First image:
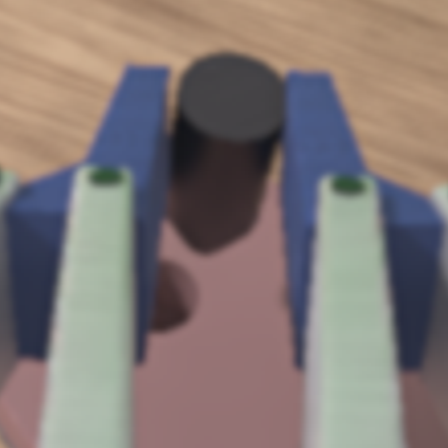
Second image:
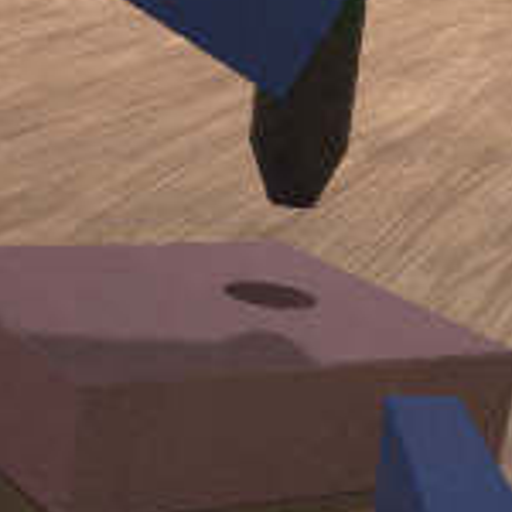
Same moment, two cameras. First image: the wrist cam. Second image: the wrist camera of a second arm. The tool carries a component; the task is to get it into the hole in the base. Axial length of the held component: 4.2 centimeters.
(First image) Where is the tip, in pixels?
(204, 235)
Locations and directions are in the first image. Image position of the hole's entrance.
(155, 294)
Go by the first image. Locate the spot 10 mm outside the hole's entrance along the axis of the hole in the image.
(155, 269)
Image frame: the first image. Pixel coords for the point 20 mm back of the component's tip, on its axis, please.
(217, 174)
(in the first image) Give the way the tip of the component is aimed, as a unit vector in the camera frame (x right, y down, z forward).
[-0.14, 0.66, 0.74]
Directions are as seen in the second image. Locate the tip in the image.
(291, 201)
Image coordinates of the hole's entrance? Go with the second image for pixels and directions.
(270, 295)
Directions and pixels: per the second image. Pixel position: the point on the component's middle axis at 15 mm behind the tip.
(301, 121)
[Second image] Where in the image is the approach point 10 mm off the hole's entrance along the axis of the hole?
(278, 245)
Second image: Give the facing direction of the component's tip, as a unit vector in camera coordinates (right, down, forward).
[-0.09, 0.92, 0.37]
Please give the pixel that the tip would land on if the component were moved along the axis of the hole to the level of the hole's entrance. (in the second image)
(275, 308)
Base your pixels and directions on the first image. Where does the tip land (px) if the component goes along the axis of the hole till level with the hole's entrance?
(199, 291)
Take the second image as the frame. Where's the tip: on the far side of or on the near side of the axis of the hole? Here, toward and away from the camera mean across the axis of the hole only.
Near side
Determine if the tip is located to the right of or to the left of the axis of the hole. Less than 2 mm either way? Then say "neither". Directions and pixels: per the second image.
neither
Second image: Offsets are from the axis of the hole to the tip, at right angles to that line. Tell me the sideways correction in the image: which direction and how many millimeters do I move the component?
Left, 1.3 mm
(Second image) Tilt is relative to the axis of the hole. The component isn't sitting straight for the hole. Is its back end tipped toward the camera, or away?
Toward
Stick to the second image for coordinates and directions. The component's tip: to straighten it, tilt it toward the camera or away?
Toward, by 3°.
